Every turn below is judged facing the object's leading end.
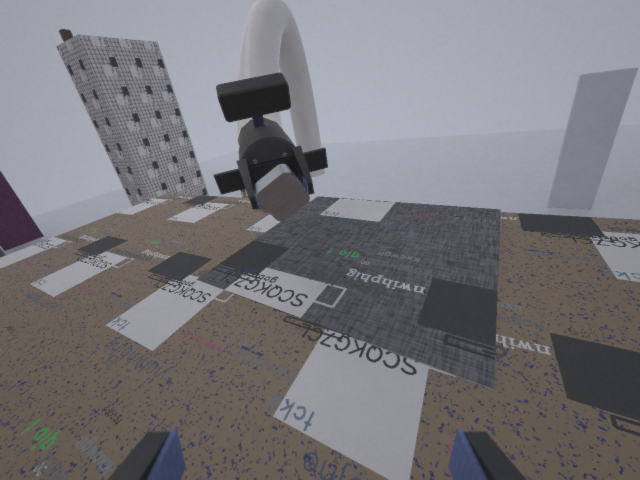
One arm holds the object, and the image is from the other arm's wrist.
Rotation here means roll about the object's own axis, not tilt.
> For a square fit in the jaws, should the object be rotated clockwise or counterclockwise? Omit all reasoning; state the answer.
Clockwise
